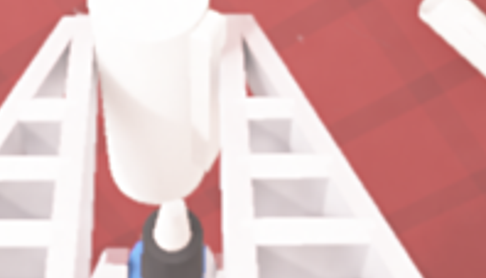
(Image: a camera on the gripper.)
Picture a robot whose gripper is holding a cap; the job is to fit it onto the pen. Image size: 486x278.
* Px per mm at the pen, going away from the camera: 6.0
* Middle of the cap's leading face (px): (158, 161)
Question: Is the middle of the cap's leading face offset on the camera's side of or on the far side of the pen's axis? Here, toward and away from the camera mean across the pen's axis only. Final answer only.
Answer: Far side
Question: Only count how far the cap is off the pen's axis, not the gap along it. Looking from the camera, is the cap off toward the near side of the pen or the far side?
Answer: Far side
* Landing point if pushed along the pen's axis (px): (158, 187)
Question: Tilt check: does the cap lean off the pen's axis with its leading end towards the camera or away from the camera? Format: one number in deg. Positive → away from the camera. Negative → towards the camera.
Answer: -0.5
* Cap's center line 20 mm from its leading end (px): (154, 87)
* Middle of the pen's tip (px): (173, 206)
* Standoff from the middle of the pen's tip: 8 mm
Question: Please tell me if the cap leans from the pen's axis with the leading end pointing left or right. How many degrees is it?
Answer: 1.9° right
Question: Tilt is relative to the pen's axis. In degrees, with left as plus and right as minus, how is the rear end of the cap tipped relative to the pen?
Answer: +1.9°
